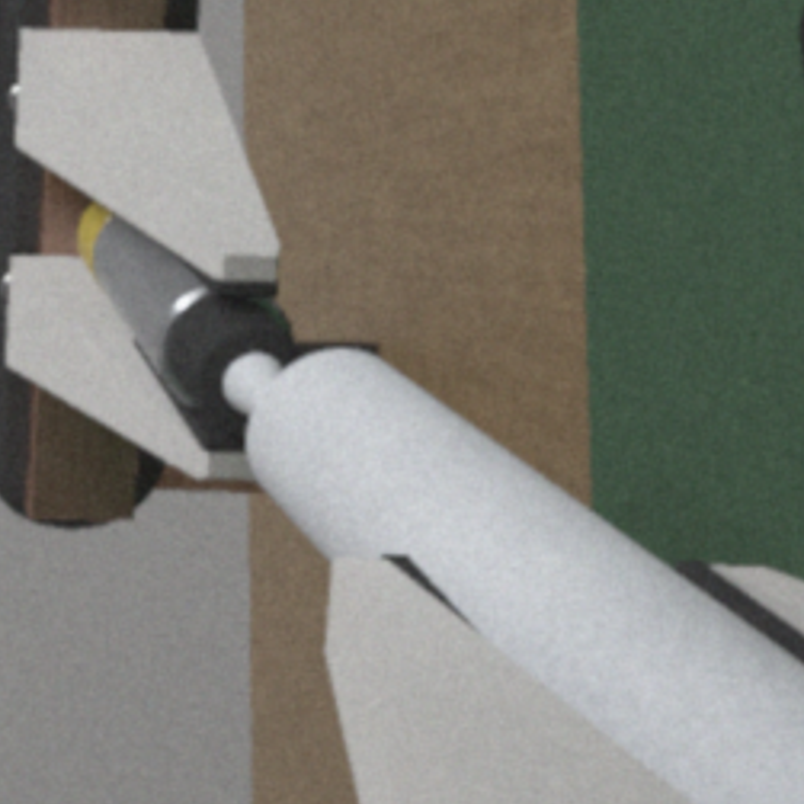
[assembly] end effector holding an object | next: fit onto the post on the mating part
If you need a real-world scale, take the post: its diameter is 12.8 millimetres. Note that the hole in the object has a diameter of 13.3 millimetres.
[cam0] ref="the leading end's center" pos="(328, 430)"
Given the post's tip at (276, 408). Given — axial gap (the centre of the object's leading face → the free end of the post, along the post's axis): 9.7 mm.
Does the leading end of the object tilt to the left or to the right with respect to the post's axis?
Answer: Left
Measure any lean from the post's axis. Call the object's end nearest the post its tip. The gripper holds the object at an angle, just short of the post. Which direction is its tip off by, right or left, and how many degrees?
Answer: Left, 7 degrees
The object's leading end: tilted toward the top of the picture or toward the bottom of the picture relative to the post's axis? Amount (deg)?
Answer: Up, 3 degrees
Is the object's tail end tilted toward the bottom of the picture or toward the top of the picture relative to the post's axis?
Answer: Down
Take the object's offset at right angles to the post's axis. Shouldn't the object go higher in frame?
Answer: No
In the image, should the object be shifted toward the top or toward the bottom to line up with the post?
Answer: Toward the bottom
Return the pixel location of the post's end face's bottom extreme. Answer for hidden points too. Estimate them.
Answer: (275, 427)
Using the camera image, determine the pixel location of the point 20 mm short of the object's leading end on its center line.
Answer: (465, 552)
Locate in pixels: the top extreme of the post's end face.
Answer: (277, 389)
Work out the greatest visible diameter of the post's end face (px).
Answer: 40 px
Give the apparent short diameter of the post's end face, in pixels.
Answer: 36 px
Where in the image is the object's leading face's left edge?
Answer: (245, 435)
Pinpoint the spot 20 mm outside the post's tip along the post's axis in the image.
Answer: (359, 505)
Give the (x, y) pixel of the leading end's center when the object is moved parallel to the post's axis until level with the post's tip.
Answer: (291, 389)
